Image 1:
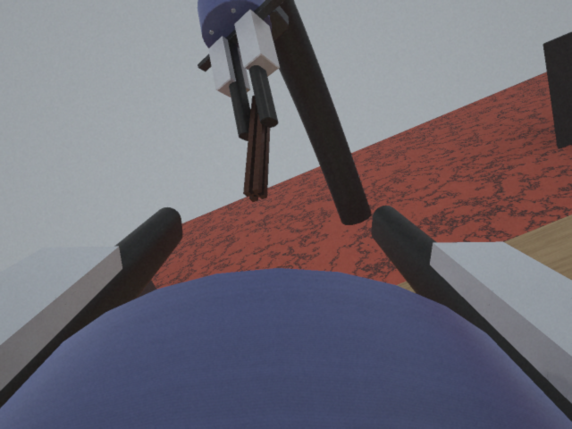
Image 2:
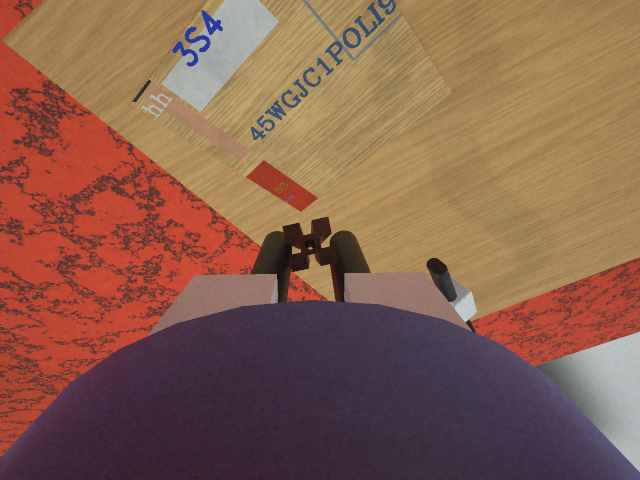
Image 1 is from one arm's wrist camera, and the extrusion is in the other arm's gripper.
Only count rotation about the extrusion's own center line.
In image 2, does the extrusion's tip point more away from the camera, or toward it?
Away
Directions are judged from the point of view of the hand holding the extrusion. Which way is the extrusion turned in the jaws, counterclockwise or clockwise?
Counterclockwise
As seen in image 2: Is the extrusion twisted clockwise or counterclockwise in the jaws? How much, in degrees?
Counterclockwise, 11 degrees
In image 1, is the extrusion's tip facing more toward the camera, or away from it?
Toward
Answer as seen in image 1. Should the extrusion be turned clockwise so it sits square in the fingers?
No
